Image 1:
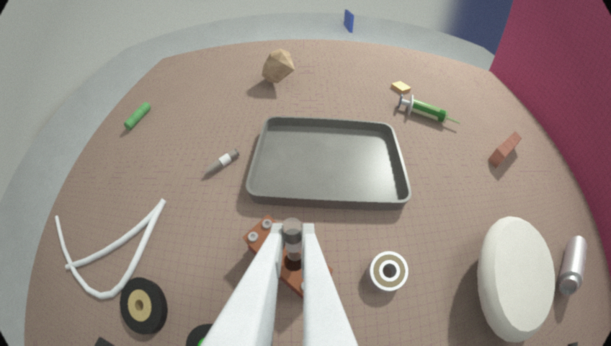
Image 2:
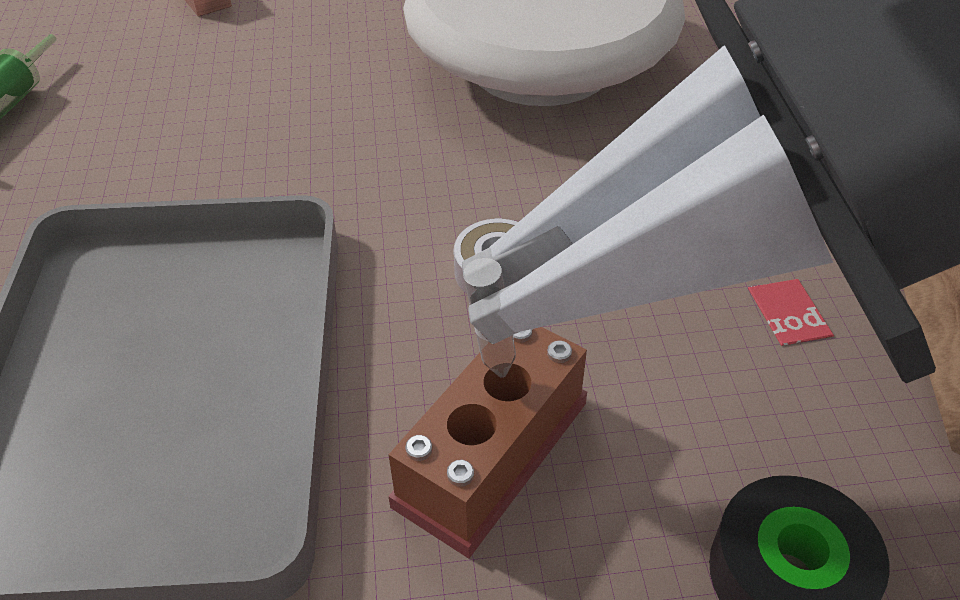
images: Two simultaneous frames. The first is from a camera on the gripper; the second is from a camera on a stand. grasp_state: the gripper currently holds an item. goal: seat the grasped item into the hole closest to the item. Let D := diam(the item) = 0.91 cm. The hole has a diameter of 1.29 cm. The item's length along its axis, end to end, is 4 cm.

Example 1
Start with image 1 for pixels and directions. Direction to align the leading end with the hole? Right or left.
left

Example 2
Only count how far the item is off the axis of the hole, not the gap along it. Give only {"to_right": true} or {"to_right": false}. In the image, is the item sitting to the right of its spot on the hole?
{"to_right": true}

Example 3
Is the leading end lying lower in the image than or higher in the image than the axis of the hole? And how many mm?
1.2 mm higher

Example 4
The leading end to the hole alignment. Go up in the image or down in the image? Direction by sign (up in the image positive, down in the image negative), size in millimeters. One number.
-1.2

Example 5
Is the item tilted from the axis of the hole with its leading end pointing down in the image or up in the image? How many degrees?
7° down

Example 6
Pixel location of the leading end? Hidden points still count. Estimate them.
(295, 258)

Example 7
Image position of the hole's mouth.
(293, 261)

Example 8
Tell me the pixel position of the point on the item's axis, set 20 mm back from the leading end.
(293, 244)

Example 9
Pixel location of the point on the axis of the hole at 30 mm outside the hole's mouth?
(290, 247)

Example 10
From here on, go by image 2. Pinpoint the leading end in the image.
(502, 374)

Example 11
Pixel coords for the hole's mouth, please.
(507, 381)

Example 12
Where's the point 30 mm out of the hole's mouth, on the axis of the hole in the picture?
(508, 306)

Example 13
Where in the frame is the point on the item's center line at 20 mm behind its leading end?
(492, 326)

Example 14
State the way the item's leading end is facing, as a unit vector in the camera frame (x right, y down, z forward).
[0.14, 0.66, 0.73]

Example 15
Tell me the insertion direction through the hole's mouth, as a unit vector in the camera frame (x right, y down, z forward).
[0.01, 0.69, 0.73]

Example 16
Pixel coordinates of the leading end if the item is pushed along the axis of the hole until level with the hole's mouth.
(502, 379)

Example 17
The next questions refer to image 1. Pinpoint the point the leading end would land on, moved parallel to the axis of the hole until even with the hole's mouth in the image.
(295, 259)
